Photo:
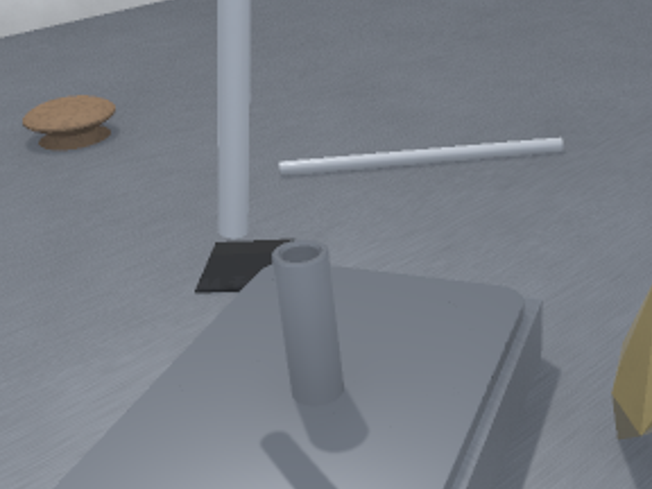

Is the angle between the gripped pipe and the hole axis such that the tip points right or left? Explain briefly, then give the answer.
Tip at [233, 231]
30 mm back along its center line: [233, 102]
If it were straight, that would be at [211, 101]
The difference has a component of 21.6 px right
At about 4.94 px/mm, that's 21.6 / 4.94 = 4.4 mm
Its upper end leans asin(4.4 / 30) = 8° that way, so its tip points left
Answer: left

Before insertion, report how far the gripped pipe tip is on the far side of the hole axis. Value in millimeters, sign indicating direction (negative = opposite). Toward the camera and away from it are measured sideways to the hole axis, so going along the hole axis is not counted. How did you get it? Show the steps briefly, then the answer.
Tip at [233, 231], hole at [300, 251]
Gap along the axis ≈ 5.4 mm
Pushed straight in, it lands at [237, 253]
Its miss has a component of 7.7 px to the far side
Scale that way ≈ 2.04 px/mm
Offset = 7.7 / 2.04 = 3.8 mm
Answer: 3.8
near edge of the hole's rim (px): [301, 260]
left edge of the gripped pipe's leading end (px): [218, 231]
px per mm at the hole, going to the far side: 2.1
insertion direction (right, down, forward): [0.05, 0.87, 0.48]
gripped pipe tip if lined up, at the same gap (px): [297, 230]
